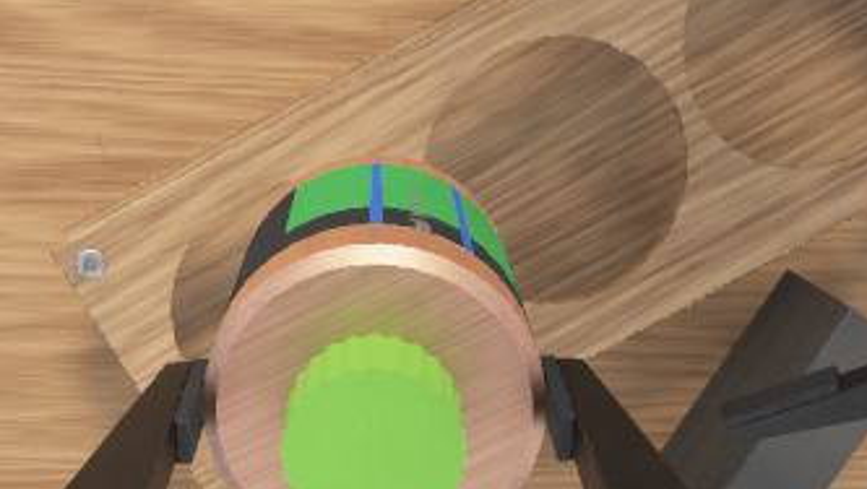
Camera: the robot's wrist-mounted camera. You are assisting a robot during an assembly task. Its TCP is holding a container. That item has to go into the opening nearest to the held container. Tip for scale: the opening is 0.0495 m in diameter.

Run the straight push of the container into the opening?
Not yet. Swing the container's rear end 6° right and 3° toward the top of the picture, pivoting on its leading end. Shift the container 0.0113 m left and 0.0104 m toward the bottom of the picture. Then push it straight in.
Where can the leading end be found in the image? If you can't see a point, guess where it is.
[375, 282]
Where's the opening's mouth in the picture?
[304, 311]
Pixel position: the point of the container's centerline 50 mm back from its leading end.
[374, 390]
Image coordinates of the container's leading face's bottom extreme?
[375, 393]
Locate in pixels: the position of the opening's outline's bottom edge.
[305, 435]
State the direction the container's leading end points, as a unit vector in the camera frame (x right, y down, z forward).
[0.02, -0.37, 0.93]
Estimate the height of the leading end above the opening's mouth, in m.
0.0201 m
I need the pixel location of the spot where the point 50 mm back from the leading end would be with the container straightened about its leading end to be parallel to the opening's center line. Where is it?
[413, 373]
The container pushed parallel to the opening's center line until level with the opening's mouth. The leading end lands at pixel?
[364, 256]
